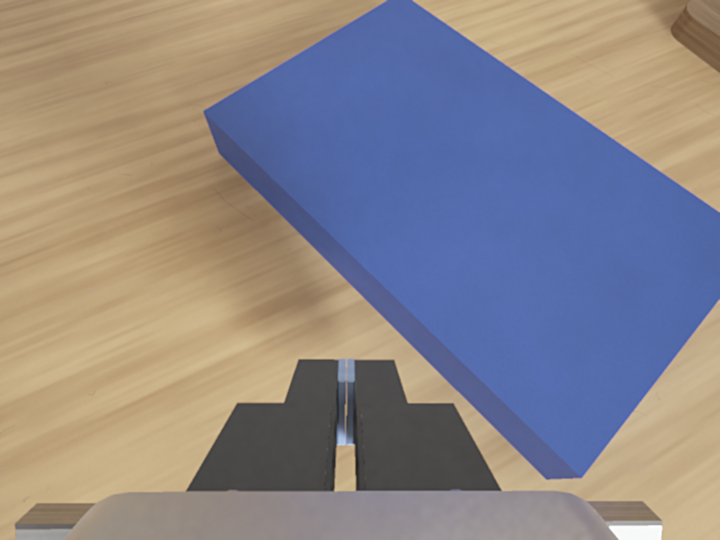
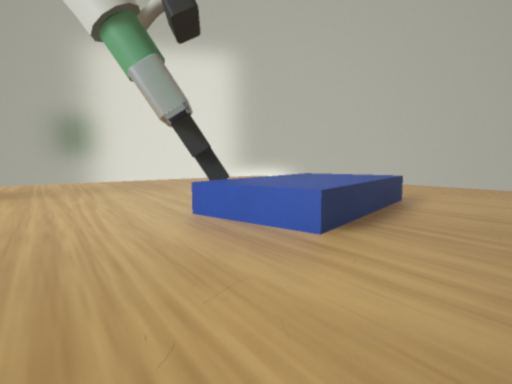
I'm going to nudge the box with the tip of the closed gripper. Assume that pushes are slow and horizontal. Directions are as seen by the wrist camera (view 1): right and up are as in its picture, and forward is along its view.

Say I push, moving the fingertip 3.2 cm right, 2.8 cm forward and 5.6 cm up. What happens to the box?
It slides along with almost no turn.
